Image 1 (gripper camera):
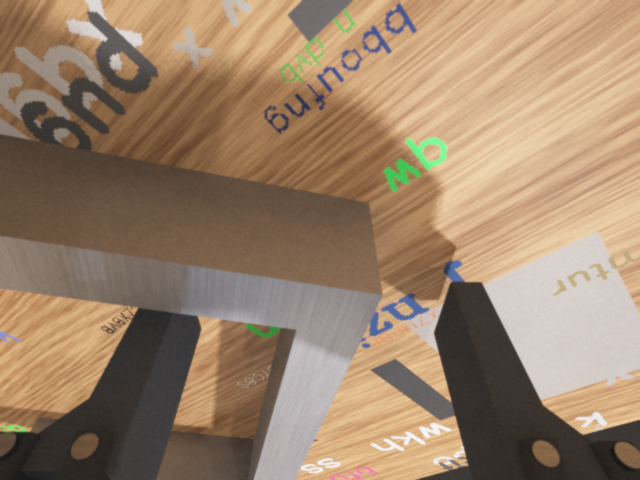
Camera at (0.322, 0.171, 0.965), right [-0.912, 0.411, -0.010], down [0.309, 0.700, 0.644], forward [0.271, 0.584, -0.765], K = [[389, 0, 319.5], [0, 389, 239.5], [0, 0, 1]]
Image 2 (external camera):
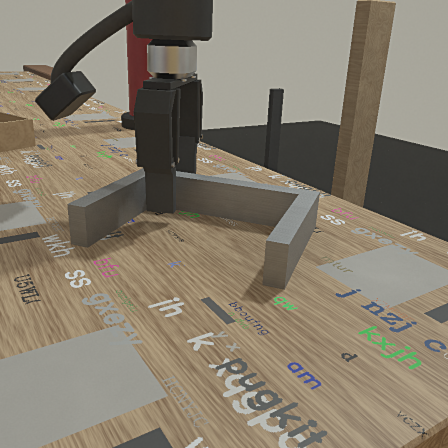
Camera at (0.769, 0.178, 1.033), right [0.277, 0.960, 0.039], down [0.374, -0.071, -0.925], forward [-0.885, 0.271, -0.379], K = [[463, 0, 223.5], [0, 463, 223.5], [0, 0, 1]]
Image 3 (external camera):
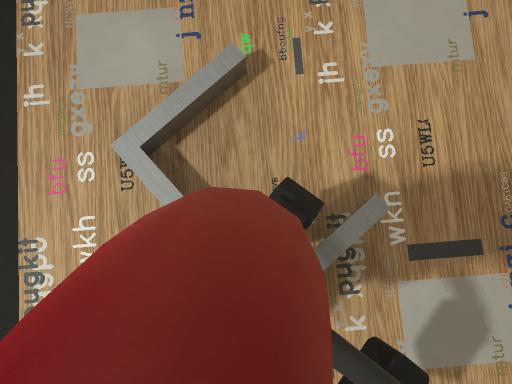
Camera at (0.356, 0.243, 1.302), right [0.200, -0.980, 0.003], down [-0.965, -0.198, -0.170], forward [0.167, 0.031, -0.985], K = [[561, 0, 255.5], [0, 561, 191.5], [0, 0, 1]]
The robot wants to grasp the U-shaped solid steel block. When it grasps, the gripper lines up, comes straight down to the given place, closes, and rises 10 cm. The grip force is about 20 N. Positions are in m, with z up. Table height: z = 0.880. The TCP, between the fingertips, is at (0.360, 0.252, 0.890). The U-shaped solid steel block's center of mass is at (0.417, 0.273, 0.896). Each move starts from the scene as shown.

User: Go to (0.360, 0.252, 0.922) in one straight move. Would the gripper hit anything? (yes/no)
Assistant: no

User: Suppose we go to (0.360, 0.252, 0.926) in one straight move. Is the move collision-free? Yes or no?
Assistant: Yes

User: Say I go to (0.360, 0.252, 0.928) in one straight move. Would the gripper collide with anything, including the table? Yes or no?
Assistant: No
